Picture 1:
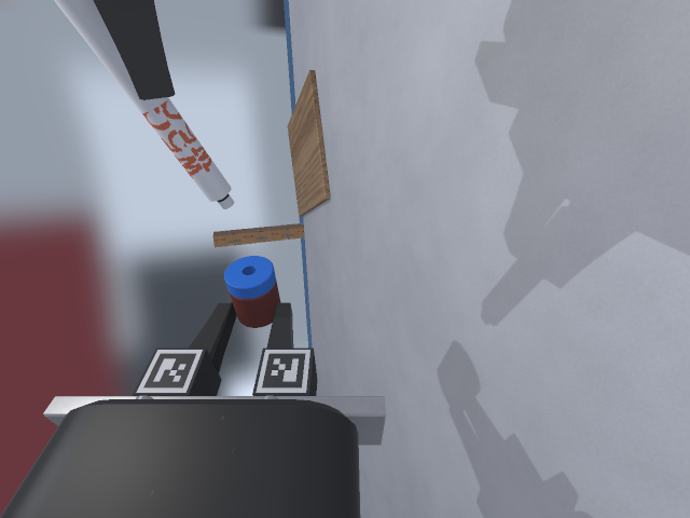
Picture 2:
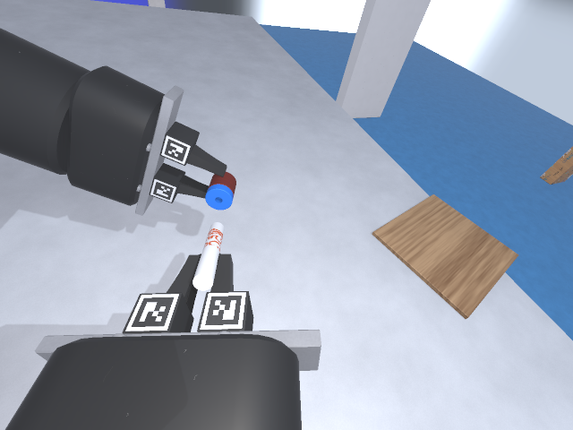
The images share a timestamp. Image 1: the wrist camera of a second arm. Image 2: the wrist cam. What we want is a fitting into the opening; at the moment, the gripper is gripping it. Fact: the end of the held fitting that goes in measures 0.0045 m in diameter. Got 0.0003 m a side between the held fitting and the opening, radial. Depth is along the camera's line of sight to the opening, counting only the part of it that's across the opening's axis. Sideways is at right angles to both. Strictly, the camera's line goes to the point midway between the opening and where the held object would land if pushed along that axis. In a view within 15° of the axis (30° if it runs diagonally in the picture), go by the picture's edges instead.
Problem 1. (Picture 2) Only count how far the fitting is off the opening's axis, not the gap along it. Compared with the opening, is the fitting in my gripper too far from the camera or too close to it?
It's too close to the camera.

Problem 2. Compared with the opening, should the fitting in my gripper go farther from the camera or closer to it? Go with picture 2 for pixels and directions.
It should go farther from the camera.

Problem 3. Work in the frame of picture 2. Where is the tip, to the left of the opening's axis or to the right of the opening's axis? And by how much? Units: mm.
4.0 mm right

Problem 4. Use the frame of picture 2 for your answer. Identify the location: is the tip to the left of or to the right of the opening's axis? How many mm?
4.0 mm right

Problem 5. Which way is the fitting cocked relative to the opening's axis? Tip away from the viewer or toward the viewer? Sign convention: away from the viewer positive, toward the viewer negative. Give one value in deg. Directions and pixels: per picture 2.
+20
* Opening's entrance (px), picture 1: [249, 270]
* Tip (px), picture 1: [228, 205]
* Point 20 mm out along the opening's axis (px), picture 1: [237, 227]
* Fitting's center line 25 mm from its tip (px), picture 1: [179, 137]
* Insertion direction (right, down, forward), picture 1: [0.01, 0.76, 0.65]
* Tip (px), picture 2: [218, 225]
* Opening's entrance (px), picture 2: [218, 200]
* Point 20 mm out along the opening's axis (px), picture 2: [213, 218]
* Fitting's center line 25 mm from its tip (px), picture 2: [213, 243]
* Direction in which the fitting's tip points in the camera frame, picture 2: [-0.13, -0.36, 0.93]
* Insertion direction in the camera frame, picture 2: [-0.01, -0.65, 0.76]
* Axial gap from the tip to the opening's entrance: 26.7 mm
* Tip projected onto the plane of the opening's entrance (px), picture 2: [224, 199]
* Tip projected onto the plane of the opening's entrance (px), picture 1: [244, 264]
